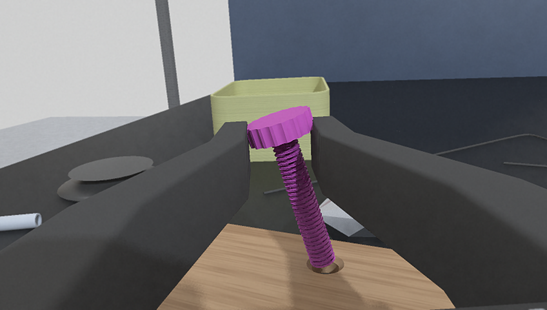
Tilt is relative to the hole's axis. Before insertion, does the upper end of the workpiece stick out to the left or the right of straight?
left

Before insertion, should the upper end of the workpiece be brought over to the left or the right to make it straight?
right

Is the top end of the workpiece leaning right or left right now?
Left

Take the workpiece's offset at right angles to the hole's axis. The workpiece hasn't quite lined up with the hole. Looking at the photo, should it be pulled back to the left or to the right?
It should be pulled back to the right.
